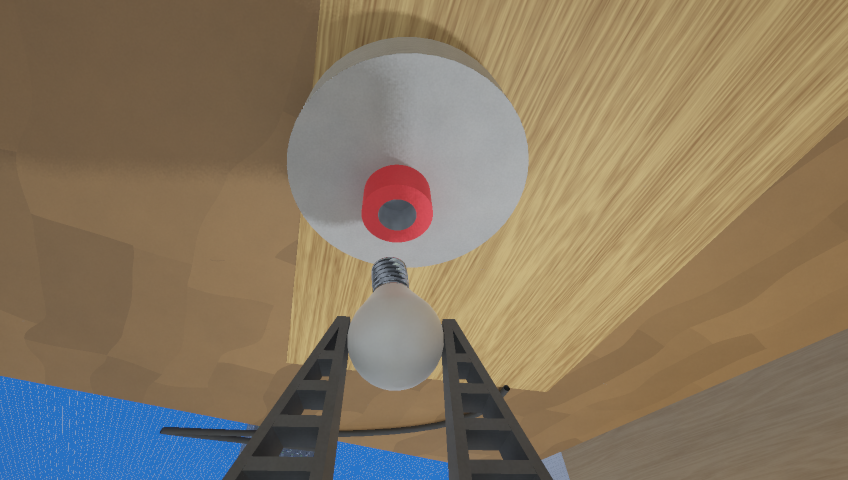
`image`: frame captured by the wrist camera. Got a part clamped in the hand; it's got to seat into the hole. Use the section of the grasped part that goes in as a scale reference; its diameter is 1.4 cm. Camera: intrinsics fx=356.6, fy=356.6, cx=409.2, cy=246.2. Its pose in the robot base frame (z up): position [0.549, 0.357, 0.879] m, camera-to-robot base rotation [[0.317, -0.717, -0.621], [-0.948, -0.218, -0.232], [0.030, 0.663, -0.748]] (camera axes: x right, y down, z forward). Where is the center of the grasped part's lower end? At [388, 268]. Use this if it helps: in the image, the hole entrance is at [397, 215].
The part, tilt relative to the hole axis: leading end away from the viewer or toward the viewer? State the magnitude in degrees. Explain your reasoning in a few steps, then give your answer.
Leading end at [388, 268]
30 mm back along its center line: [395, 333]
If it were straight, that would be at [387, 334]
The difference has a component of 0.0 px away from the viewer
At about 1.8 px/mm, that's 0.0 / 1.8 = 0.0 mm
Its rear end leans asin(0.0 / 30) = 0° that way
So: 0°

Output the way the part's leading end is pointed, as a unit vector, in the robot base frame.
[-0.02, 0.08, -1.00]

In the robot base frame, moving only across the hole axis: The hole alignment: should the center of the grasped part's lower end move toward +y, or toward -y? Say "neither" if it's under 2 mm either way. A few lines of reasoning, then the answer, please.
Move to the right ≈ 3.1 mm, along [0.28, -0.96, 0.00]
Move away from the viewer ≈ -14.7 mm, along [-0.96, -0.28, 0.00]
y: 3.1 × -0.96 + -14.7 × -0.28 = 1.1 mm
So: neither

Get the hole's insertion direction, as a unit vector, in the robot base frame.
[0.00, 0.00, -1.00]

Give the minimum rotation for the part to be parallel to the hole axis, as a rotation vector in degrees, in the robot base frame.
[-5, -1, 0]

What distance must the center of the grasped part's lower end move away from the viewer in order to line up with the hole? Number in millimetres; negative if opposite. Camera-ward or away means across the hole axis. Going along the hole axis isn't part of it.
-14.7

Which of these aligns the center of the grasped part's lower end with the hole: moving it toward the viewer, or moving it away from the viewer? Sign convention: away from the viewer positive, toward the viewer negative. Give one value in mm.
-14.7

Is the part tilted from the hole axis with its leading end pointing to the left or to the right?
left
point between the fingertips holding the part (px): [396, 324]
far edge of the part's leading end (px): [389, 280]
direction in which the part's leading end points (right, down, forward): [-0.11, -0.66, 0.74]
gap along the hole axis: 15.0 mm
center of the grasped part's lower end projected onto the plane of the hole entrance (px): [389, 243]
